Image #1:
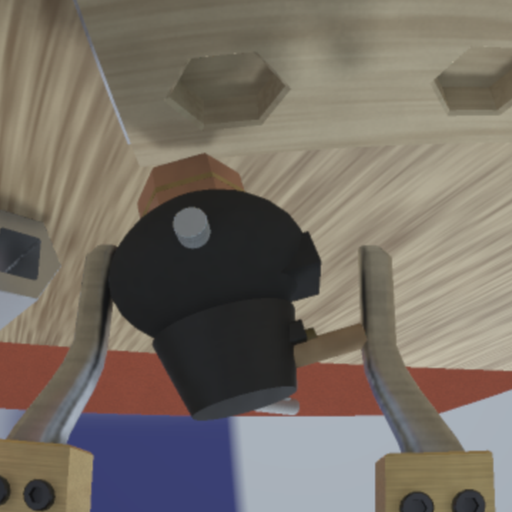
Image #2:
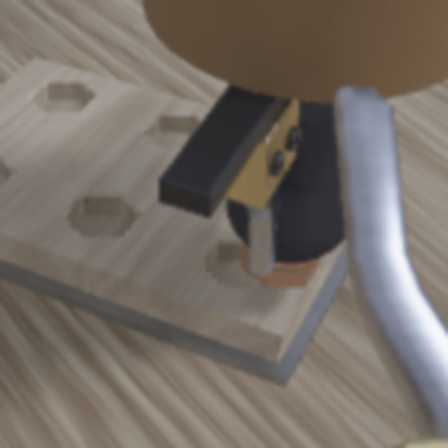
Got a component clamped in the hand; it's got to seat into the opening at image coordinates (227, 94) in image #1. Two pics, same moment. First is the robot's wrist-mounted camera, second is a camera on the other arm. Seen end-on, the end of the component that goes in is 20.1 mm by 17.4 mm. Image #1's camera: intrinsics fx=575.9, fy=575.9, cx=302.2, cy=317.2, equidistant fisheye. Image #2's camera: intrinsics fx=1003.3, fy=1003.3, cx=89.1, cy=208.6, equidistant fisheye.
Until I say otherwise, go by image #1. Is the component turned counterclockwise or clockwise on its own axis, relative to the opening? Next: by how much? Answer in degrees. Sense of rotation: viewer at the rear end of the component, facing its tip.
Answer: 1 degree counterclockwise
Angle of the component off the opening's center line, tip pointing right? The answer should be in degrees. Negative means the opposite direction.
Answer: -11
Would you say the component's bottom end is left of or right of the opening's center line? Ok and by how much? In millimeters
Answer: 7.7 mm left
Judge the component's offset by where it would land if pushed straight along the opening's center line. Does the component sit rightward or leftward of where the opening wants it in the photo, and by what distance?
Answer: Leftward, 7.7 mm
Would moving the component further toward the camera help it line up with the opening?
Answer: Yes
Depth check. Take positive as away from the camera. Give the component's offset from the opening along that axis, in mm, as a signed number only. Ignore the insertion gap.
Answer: +13.8
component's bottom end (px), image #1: [187, 184]
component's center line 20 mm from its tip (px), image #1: [210, 277]
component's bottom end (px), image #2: [278, 269]
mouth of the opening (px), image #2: [242, 262]
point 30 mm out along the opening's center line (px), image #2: [252, 170]
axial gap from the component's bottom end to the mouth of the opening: 10.2 mm
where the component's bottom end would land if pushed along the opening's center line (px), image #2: [274, 299]
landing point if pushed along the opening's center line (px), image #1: [186, 141]
